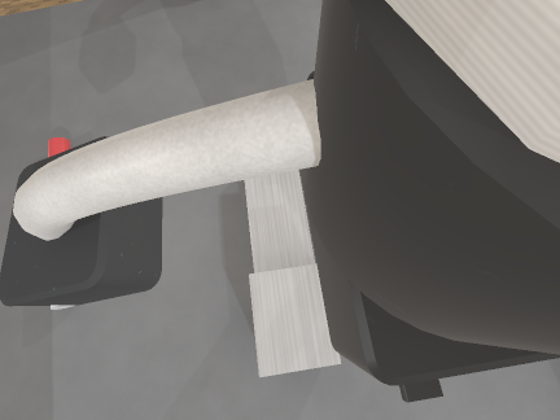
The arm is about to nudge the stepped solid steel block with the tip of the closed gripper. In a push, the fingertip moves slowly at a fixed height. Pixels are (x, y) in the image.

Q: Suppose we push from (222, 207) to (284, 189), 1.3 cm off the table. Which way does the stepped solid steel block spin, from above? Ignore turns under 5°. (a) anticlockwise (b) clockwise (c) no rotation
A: b

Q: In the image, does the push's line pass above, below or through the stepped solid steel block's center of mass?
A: Above it

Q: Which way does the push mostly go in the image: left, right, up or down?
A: right
